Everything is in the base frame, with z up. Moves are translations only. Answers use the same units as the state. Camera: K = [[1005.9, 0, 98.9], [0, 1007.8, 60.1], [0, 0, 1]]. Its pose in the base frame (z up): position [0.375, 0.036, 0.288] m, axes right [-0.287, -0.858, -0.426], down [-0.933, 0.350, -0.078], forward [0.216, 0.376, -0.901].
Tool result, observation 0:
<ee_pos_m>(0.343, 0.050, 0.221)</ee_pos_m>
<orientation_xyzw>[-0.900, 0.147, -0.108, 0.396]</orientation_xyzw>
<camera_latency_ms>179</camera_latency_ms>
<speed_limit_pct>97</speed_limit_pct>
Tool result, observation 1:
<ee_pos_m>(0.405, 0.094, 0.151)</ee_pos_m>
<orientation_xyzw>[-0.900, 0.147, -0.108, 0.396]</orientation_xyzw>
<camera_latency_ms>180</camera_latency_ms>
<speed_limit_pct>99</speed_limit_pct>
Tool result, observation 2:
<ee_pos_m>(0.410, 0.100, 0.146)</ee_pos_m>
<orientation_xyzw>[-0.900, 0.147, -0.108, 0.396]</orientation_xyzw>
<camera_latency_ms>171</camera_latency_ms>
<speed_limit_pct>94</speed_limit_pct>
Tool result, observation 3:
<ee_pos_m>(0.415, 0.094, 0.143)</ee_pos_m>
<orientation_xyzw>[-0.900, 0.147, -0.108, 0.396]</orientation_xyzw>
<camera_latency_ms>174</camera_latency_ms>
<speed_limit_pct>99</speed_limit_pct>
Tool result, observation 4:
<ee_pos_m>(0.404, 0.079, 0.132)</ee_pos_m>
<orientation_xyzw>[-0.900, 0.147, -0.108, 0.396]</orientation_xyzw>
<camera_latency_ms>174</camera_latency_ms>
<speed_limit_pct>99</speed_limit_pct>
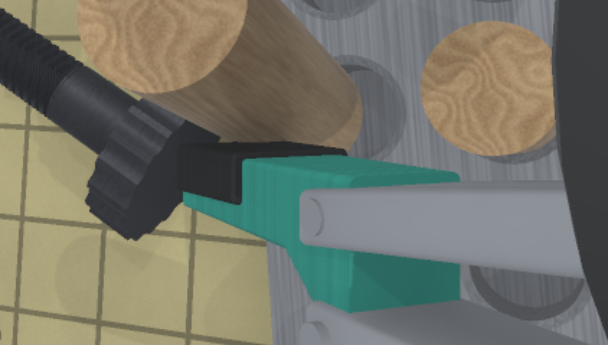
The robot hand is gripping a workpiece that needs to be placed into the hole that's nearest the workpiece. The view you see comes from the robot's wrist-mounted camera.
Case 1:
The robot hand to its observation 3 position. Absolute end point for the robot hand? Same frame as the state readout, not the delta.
(0.415, 0.094, 0.143)
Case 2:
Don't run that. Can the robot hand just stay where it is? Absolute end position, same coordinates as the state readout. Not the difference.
(0.404, 0.079, 0.132)
